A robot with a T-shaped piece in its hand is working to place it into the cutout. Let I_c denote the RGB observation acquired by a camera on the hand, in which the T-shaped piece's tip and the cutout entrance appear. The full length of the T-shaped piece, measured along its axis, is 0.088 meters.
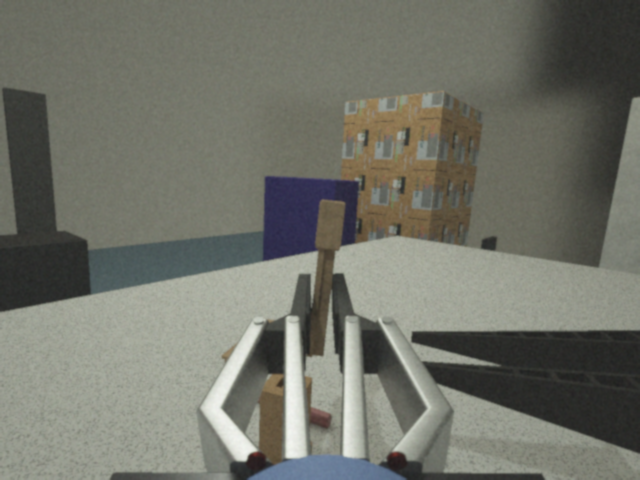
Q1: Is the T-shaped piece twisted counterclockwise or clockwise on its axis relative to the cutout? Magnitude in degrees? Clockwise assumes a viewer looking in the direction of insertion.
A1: counterclockwise, 18°

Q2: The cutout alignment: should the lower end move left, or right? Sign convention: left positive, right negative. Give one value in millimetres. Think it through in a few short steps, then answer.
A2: Lower end at (315, 354), cutout at (287, 383)
Gap along the axis ≈ 19.0 mm
Pushed straight in, it lands at (313, 384)
Its miss has a component of 26.5 px right
Scale that way ≈ 1.71 px/mm
Offset = 26.5 / 1.71 = 15.5 mm
=> 15.5

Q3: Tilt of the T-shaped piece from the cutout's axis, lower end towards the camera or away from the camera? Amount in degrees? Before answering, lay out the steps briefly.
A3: Lower end at (315, 354)
50 mm back along its center line: (324, 268)
If it were straight, that would be at (319, 270)
The difference has a component of 3.0 px away from the camera
At about 0.46 px/mm, that's 3.0 / 0.46 = 6.5 mm
Its upper end leans asin(6.5 / 50) = 7° that way, so its lower end points towards the camera
=> towards, 7°

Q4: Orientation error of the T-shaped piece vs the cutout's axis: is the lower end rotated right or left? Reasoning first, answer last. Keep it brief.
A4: Lower end at (315, 354)
50 mm back along its center line: (324, 268)
If it were straight, that would be at (319, 270)
The difference has a component of 5.7 px right
At about 1.79 px/mm, that's 5.7 / 1.79 = 3.2 mm
Its upper end leans asin(3.2 / 50) = 4° that way, so its lower end points left
=> left
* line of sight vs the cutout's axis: 58°
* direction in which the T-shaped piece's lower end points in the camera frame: [-0.11, 0.99, 0.05]
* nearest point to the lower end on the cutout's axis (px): (288, 353)
